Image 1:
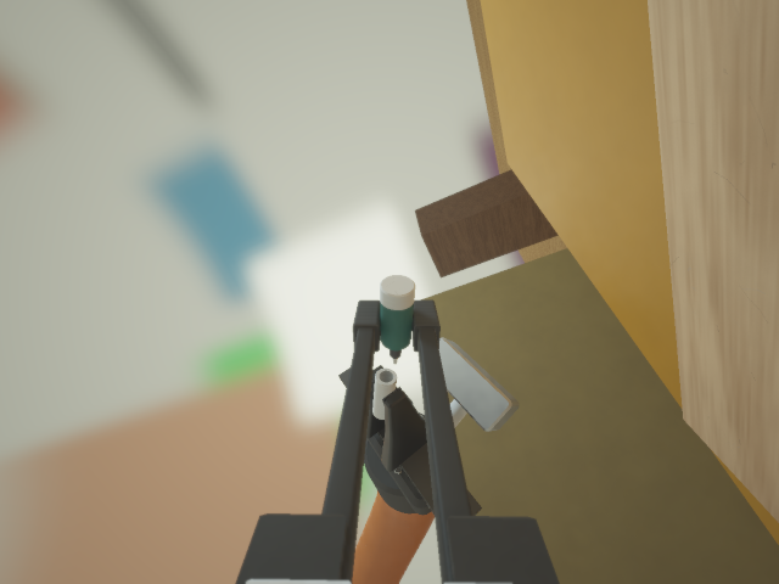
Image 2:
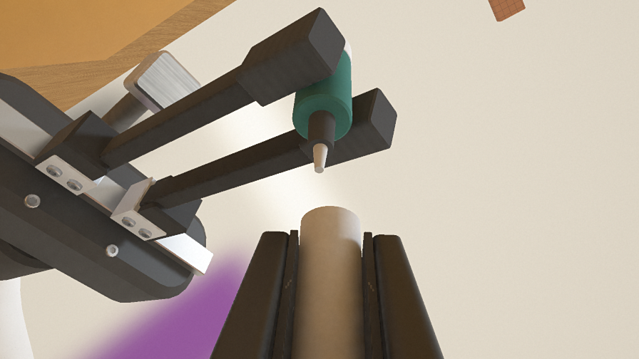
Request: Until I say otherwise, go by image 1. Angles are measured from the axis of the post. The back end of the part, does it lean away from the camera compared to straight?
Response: No
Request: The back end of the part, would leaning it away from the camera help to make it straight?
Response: Yes
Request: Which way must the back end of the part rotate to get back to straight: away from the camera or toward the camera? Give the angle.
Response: Away from the camera, 2°
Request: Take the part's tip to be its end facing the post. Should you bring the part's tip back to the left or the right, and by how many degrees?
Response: The left, 4°
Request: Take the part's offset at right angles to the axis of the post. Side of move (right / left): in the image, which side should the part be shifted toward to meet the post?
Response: Right
